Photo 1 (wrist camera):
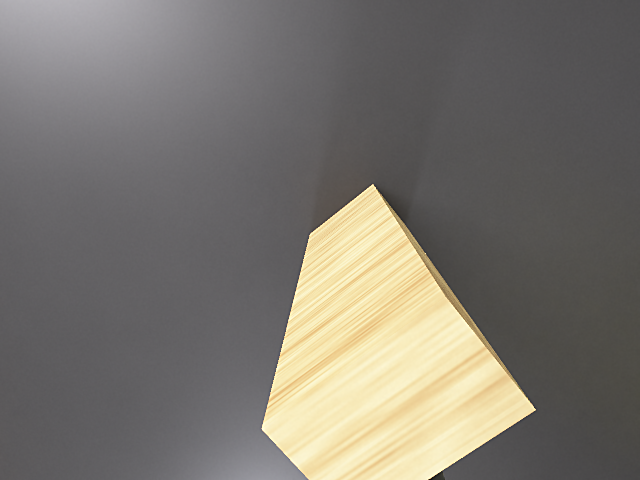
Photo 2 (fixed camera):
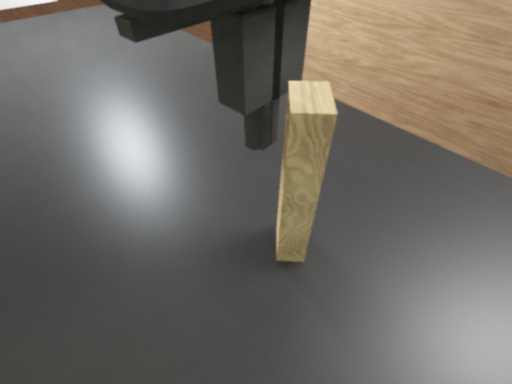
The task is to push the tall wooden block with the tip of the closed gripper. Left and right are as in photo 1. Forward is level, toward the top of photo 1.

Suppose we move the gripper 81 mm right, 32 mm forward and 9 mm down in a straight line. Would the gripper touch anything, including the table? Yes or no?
Yes
